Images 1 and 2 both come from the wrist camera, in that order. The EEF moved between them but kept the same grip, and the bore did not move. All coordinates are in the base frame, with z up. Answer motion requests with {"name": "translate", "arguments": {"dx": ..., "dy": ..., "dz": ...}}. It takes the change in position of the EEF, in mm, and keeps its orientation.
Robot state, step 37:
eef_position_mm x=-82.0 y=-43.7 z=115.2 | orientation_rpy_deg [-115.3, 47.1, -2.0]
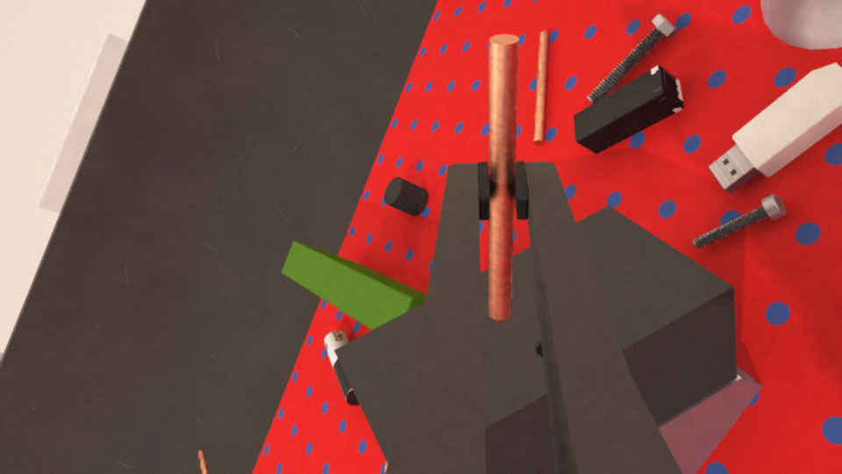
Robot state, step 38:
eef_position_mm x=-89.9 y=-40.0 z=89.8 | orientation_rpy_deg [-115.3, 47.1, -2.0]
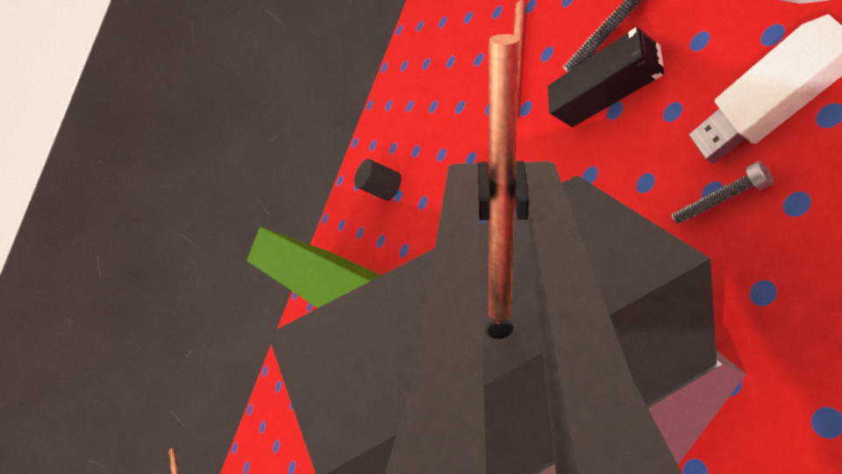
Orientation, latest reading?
[-115.3, 47.1, -2.0]
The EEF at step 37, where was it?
x=-82.0 y=-43.7 z=115.2
